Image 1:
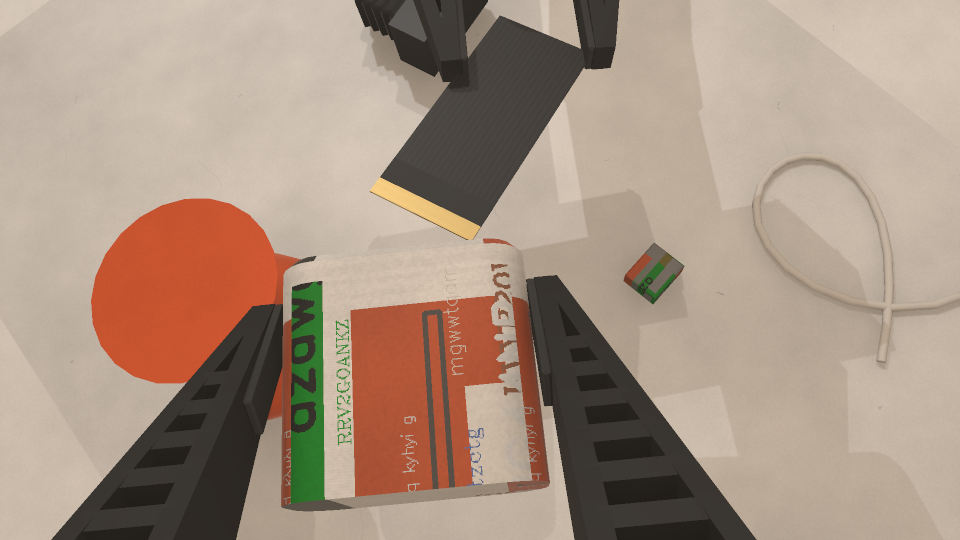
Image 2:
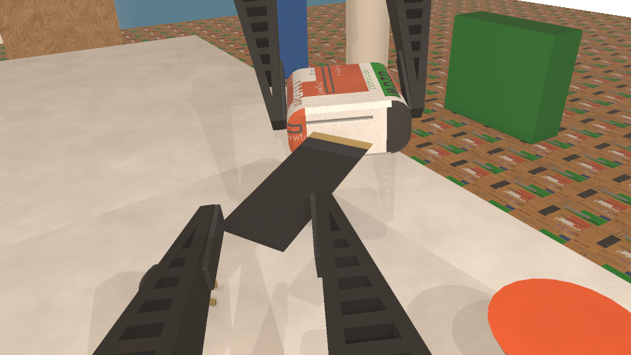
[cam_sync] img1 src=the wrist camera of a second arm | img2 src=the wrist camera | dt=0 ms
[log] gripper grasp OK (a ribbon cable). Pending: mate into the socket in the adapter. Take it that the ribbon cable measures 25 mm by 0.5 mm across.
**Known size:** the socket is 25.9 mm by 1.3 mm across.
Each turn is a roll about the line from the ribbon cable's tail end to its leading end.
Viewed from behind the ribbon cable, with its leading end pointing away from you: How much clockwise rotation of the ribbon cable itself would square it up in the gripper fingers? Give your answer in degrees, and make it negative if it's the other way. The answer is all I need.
1.7

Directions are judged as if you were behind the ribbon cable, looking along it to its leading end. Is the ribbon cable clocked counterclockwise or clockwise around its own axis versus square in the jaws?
Counterclockwise

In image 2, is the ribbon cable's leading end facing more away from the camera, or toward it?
Away

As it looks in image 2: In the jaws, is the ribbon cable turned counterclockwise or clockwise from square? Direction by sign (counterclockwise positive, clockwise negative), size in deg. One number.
1.7
